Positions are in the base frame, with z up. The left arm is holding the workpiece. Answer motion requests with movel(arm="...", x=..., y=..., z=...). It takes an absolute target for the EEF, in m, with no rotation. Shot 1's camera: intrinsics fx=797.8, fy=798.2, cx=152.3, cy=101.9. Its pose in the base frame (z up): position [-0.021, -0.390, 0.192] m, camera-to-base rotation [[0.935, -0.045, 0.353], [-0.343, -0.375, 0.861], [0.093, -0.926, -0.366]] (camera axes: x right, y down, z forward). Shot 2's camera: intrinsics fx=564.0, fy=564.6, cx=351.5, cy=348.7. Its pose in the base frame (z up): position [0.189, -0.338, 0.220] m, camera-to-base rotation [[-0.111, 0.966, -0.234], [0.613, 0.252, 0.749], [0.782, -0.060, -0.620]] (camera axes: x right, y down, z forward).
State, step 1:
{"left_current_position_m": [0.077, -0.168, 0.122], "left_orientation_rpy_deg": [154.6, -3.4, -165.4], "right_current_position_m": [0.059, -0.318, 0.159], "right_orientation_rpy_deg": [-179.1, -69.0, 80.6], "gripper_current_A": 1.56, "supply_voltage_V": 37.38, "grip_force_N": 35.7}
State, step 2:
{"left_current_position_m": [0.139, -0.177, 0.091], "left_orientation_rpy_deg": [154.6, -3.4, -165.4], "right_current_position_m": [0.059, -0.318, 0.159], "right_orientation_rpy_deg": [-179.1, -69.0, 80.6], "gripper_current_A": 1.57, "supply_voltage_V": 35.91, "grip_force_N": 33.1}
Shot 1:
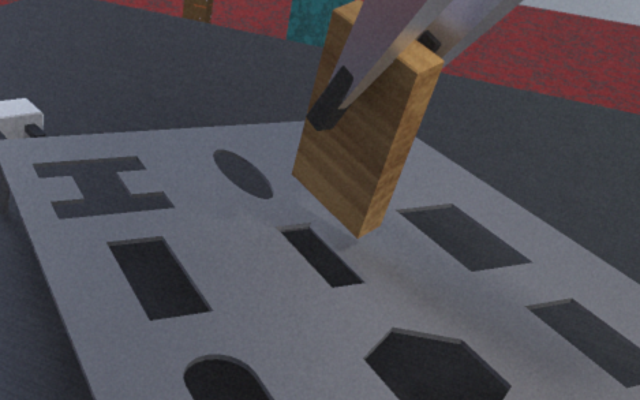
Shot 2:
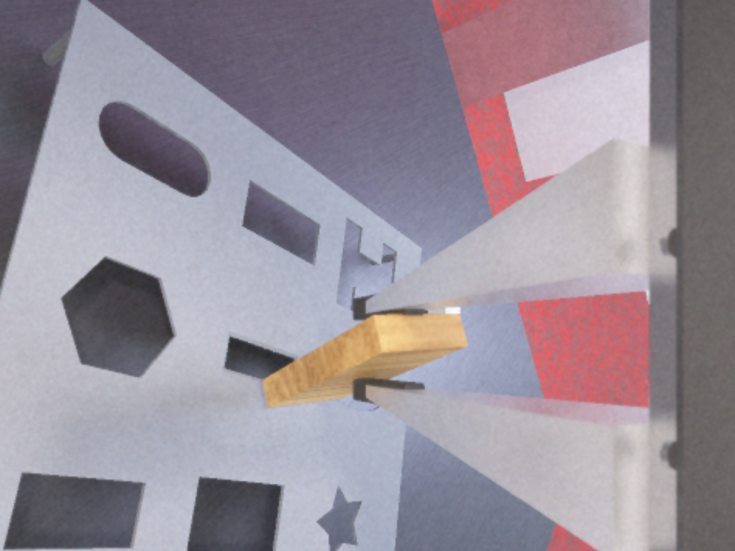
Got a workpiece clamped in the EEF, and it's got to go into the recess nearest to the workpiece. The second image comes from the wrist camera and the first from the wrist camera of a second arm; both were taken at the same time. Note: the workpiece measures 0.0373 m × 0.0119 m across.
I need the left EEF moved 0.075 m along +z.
movel(arm="left", x=0.139, y=-0.177, z=0.166)
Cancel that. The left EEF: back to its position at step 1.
movel(arm="left", x=0.077, y=-0.168, z=0.122)
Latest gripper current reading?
1.57 A
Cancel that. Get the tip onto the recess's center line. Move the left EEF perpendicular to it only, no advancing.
movel(arm="left", x=0.129, y=-0.188, z=0.091)
